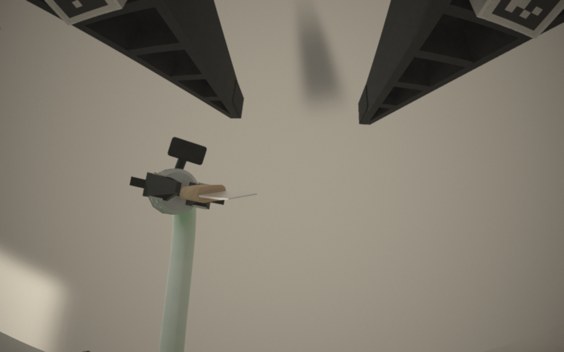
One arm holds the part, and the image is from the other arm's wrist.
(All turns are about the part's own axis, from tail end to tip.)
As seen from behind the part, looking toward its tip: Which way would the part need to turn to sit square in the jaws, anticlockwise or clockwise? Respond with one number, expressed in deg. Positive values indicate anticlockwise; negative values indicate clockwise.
20
